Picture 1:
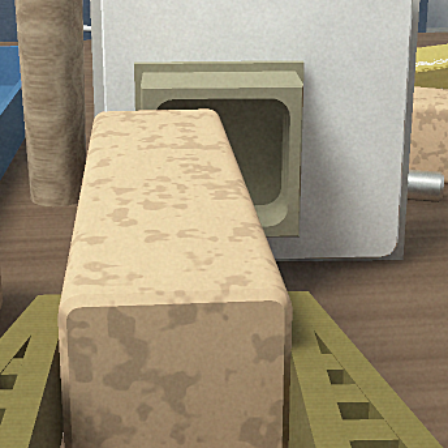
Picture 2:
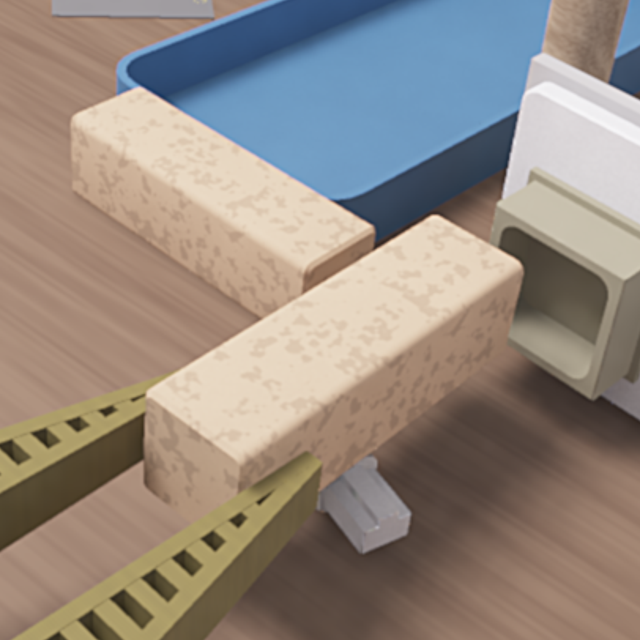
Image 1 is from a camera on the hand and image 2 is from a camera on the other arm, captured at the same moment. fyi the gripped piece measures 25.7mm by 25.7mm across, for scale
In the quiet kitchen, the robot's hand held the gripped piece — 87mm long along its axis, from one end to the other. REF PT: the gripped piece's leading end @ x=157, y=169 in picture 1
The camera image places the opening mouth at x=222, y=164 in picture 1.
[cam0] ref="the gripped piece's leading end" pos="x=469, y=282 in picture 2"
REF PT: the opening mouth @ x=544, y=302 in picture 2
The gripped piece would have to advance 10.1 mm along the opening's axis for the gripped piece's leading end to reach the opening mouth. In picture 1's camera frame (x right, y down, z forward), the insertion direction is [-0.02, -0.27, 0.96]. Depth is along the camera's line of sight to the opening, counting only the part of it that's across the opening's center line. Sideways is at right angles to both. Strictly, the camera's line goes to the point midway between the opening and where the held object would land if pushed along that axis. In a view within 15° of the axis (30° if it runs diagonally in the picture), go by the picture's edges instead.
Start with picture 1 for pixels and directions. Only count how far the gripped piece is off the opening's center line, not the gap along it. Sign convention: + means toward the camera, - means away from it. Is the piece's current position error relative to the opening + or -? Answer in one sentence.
The error is +.
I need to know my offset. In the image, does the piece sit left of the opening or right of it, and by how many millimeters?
Left of it, 14 mm
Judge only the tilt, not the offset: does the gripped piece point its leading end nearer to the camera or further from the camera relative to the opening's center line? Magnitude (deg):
1° further
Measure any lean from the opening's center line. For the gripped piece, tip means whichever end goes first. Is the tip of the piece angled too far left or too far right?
Too far left
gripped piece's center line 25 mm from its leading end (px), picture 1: x=161, y=211
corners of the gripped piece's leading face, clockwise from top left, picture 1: x=98, y=115, x=214, y=112, x=214, y=222, x=102, y=225
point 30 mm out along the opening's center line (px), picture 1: x=229, y=214
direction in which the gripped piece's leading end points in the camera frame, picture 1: [-0.07, -0.25, 0.97]
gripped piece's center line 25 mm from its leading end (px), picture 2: x=399, y=330
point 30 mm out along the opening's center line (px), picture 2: x=459, y=360
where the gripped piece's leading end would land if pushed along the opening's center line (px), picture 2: x=497, y=265
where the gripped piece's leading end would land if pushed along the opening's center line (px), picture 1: x=158, y=154
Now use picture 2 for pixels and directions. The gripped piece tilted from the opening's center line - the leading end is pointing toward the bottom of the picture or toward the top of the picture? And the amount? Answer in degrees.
2° up
